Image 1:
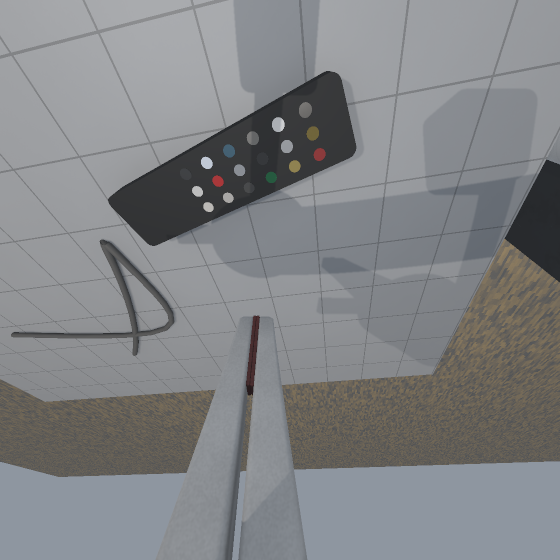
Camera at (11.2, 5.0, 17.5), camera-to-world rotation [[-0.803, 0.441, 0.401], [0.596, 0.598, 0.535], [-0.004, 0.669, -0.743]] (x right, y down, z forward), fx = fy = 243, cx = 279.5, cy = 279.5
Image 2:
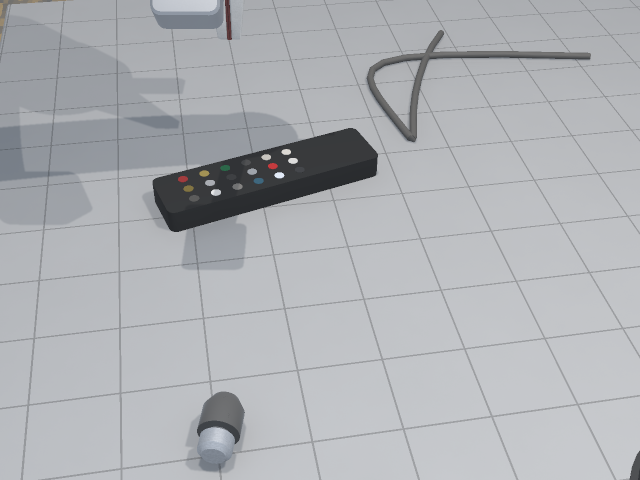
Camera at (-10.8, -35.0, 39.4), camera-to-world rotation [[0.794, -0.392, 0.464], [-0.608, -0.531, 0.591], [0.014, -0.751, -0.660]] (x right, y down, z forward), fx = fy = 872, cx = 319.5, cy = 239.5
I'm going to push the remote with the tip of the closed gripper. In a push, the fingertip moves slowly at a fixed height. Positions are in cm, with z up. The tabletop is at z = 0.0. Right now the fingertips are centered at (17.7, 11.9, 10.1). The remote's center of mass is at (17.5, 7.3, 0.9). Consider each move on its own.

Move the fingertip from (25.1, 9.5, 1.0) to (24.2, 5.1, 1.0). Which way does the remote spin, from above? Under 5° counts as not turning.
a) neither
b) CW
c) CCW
b

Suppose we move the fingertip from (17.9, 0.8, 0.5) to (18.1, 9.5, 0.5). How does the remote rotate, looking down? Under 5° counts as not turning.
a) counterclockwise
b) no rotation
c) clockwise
a

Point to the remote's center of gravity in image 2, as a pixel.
(268, 177)

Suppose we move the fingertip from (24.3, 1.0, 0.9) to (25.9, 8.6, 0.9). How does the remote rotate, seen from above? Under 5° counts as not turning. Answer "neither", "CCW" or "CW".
CCW

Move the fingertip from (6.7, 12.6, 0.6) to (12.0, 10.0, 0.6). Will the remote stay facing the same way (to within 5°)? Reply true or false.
true

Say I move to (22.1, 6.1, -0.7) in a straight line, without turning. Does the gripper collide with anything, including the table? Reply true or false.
true

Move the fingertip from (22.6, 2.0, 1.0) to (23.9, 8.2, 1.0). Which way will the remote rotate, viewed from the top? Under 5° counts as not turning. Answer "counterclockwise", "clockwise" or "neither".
counterclockwise

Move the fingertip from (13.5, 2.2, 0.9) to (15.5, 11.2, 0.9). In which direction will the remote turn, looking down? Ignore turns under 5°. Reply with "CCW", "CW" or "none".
CW

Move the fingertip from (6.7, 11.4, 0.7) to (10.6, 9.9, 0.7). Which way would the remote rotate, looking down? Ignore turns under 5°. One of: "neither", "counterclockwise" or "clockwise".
neither

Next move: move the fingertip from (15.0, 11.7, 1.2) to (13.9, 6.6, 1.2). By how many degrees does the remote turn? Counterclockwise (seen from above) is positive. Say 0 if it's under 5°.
27

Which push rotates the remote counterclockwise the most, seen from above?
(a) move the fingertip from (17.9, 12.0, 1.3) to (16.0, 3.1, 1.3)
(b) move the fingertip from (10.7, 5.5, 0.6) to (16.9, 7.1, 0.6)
(a)
